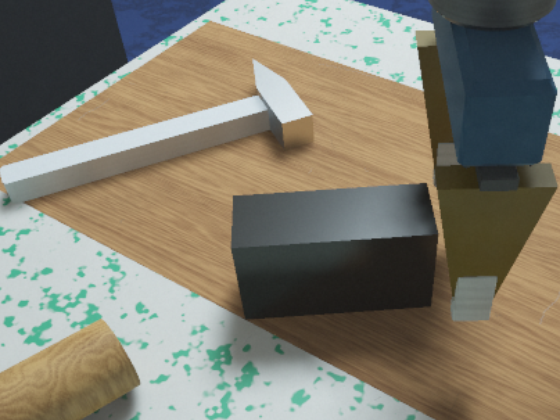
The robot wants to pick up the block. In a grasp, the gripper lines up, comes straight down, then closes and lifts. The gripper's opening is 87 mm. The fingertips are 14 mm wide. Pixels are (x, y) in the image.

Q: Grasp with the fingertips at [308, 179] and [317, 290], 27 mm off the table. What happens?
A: It's held firmly, and lifts cleanly.
